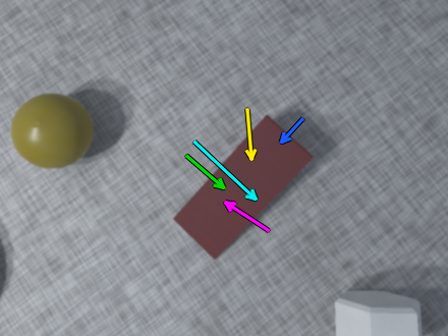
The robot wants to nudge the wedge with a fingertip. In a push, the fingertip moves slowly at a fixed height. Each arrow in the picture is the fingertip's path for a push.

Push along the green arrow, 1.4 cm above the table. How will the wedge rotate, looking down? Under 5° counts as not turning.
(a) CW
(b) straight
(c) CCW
c
